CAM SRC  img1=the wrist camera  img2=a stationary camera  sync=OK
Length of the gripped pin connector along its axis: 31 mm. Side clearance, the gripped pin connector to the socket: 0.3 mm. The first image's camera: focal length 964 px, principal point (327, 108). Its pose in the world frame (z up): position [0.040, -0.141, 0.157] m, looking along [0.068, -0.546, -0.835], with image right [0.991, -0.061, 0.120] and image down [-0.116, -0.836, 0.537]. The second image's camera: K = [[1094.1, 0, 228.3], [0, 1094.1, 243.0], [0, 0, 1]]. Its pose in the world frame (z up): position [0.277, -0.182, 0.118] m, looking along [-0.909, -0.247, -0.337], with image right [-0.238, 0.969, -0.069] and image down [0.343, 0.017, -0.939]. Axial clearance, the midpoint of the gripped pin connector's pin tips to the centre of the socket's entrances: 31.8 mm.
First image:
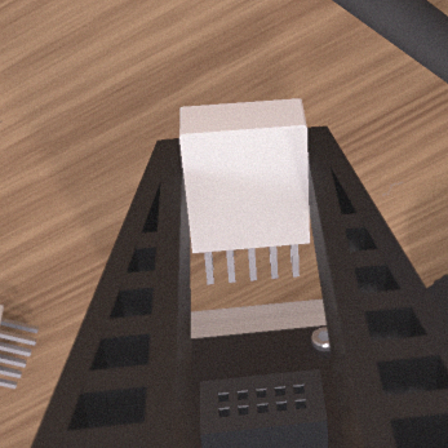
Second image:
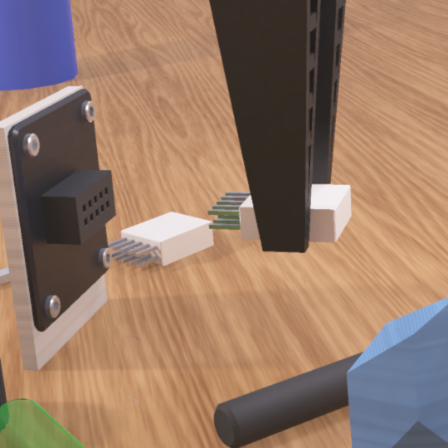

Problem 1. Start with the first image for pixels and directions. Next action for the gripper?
It's lined up and straight, so guide it straight in.
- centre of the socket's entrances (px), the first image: (262, 400)
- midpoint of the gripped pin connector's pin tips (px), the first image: (252, 271)
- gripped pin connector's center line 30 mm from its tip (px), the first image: (242, 120)
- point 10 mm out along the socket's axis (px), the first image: (259, 362)
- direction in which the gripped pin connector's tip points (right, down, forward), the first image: [0.01, 0.84, 0.54]
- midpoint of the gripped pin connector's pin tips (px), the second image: (217, 209)
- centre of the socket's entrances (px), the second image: (96, 206)
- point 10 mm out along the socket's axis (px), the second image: (133, 207)
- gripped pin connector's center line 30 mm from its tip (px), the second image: (340, 213)
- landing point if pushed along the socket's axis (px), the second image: (96, 206)
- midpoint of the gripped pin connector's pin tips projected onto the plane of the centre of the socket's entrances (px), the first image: (262, 400)
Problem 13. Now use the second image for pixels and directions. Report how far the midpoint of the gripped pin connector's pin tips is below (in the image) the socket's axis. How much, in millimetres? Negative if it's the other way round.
0
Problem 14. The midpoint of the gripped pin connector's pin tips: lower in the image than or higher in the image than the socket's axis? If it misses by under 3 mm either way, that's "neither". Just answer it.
neither
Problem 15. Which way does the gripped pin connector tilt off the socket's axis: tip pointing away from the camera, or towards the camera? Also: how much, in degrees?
away, 0.4°
